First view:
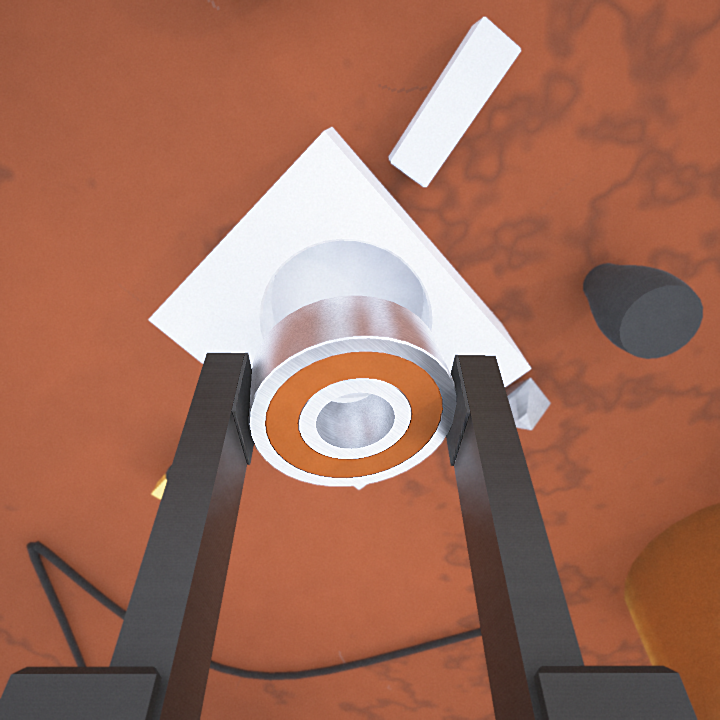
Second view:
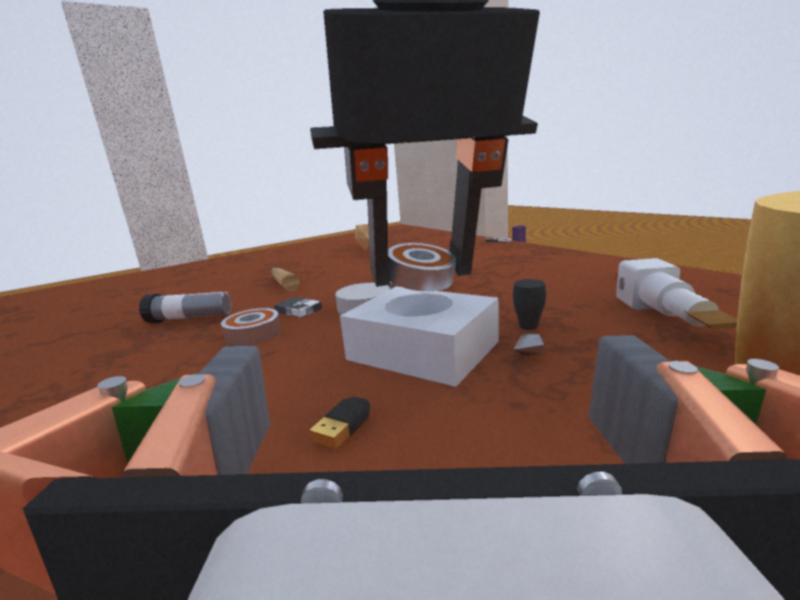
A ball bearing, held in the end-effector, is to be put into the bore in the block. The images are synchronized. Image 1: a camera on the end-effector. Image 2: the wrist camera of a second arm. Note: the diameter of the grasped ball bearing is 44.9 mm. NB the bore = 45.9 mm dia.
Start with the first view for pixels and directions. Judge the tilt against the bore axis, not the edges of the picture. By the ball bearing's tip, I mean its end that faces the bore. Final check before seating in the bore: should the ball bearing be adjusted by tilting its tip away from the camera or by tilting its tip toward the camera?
It should be adjusted by tilting its tip 10° away from the camera.
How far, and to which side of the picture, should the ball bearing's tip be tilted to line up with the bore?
8° to the right
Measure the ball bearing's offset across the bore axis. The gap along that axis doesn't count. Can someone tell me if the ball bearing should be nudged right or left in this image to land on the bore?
It should be nudged left.
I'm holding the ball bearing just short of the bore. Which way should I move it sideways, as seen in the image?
Left.
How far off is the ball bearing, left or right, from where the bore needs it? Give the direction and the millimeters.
1 mm right
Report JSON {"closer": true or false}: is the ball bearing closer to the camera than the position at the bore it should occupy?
{"closer": false}
